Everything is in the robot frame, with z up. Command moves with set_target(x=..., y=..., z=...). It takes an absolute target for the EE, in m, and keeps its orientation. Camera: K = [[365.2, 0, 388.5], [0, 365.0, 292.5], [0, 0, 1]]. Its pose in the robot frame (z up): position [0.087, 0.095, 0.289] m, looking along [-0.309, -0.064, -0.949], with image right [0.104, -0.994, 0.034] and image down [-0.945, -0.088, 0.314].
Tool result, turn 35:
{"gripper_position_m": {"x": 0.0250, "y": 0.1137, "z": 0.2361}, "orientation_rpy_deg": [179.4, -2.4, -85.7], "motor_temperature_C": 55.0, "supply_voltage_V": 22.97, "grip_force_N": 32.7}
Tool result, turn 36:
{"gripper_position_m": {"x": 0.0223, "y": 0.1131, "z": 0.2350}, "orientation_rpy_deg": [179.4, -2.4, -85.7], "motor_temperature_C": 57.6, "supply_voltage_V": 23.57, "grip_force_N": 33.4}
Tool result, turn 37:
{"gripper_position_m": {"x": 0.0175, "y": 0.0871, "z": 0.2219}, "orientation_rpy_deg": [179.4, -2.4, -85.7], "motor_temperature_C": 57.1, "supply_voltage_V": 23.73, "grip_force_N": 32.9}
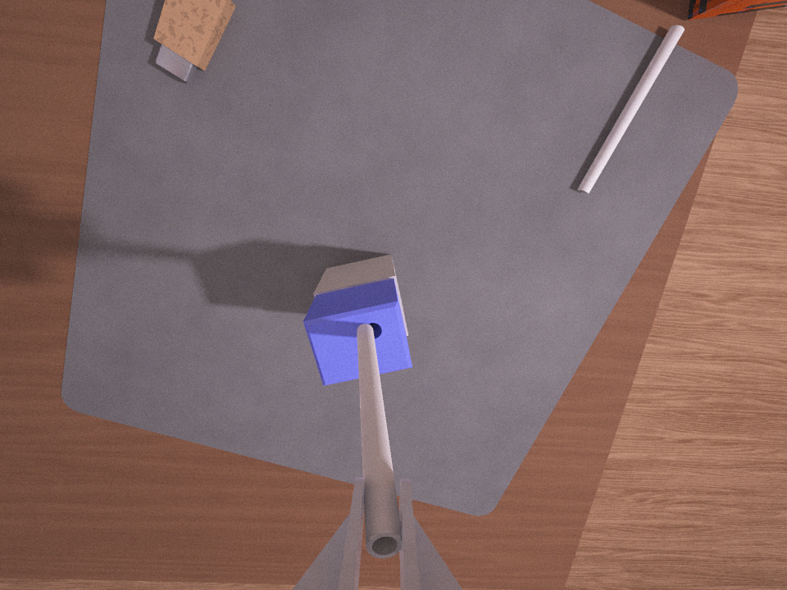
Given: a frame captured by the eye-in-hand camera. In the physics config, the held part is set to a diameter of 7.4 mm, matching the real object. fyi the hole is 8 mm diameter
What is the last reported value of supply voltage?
23.73 V

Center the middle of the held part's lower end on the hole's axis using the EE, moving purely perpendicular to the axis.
set_target(x=0.0178, y=0.0834, z=0.2219)

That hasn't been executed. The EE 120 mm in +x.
set_target(x=0.1375, y=0.0871, z=0.2219)
